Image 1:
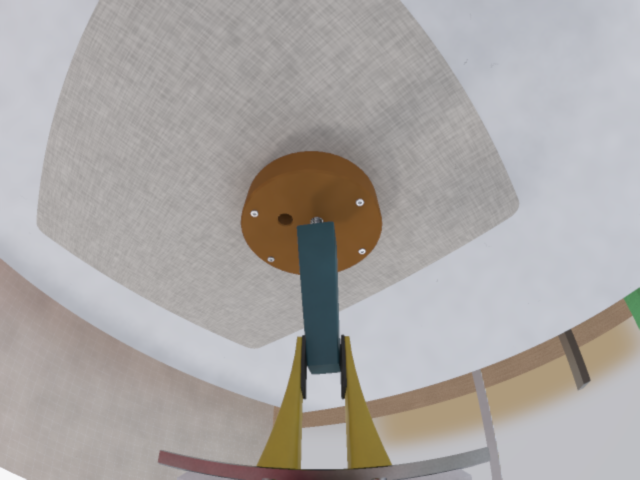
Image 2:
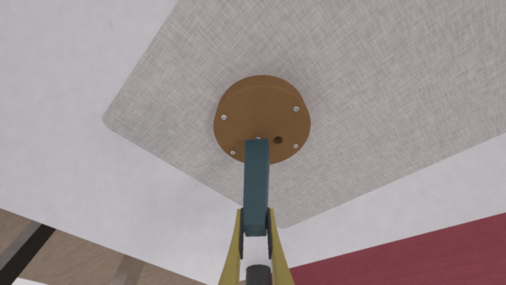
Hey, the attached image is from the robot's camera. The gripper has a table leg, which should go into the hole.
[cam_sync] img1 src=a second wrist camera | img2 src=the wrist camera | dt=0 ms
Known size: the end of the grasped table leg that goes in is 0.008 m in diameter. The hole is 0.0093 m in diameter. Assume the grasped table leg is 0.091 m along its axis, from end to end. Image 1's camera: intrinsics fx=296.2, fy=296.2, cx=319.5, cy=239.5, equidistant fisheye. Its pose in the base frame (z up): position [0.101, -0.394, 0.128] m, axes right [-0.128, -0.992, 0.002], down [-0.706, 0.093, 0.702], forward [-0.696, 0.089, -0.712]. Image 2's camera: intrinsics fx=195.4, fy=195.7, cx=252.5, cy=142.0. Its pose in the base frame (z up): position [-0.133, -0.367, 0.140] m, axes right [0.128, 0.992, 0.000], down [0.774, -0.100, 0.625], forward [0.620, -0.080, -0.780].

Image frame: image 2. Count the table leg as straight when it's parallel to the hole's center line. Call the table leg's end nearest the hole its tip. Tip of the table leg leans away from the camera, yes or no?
Yes

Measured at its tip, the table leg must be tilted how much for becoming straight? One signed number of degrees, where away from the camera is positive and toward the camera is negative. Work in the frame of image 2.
-3°

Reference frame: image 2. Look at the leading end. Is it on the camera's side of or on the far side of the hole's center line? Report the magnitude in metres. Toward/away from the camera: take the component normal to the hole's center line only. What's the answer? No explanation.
Camera's side, 0.0033 m

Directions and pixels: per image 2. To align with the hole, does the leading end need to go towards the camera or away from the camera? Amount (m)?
Away, 0.0033 m

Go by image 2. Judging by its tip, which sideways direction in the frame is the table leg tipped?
Right
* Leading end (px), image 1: (316, 221)
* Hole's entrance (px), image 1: (285, 220)
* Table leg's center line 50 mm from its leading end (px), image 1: (320, 290)
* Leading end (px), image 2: (258, 140)
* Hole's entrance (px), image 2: (277, 140)
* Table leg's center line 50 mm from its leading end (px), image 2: (256, 178)
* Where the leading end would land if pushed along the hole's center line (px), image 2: (258, 140)
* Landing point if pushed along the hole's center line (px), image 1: (316, 221)
